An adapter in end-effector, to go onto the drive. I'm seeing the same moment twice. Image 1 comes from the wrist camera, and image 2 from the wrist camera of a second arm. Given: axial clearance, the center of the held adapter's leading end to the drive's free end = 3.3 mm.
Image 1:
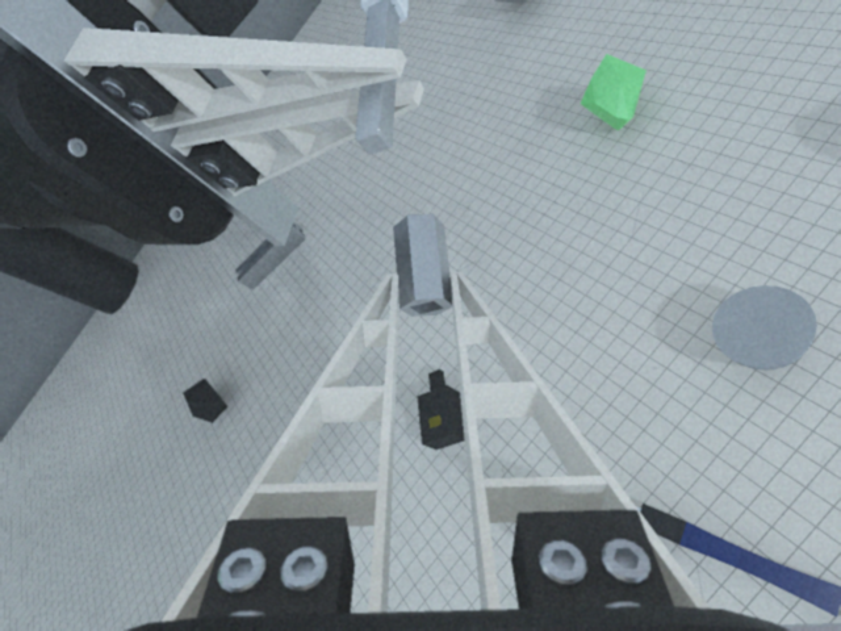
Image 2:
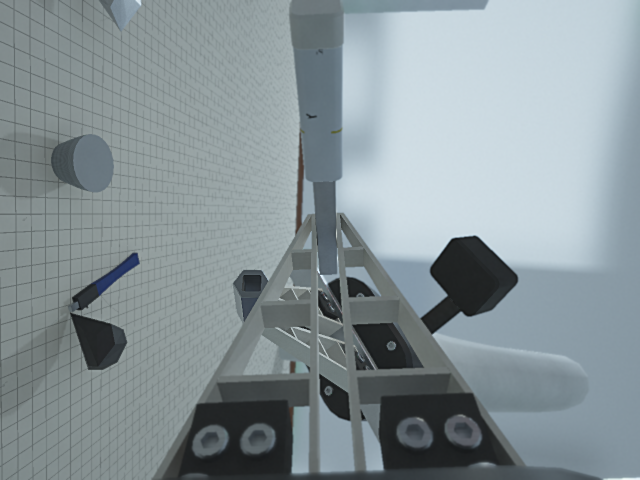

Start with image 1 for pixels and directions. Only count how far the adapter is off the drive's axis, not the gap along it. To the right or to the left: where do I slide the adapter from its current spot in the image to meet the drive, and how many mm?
To the left, 11.8 mm
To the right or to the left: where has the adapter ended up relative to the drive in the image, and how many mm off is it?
To the right, 11.8 mm
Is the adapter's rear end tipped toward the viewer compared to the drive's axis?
no
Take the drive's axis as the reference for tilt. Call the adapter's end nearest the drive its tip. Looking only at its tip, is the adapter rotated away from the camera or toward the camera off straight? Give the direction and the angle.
Toward the camera, 5°
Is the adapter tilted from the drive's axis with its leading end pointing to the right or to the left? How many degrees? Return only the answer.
left, 7°
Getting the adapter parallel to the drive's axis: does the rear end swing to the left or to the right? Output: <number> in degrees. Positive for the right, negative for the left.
-7
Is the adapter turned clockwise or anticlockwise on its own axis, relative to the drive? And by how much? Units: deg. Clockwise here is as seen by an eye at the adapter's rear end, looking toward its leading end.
clockwise, 1°
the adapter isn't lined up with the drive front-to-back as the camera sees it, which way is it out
back, away from the camera
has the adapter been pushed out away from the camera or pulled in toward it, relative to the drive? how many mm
pushed out away from the camera, 25.2 mm
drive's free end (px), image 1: [373, 144]
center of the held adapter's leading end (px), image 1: [418, 225]
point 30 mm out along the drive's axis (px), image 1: [364, 260]
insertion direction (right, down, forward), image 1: [0.02, -0.90, 0.43]
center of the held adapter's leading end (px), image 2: [251, 283]
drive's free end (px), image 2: [328, 268]
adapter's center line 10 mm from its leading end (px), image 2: [252, 296]
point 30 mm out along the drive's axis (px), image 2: [330, 311]
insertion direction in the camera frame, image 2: [-0.04, -0.64, -0.76]
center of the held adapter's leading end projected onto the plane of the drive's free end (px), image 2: [250, 277]
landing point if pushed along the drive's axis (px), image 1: [418, 215]
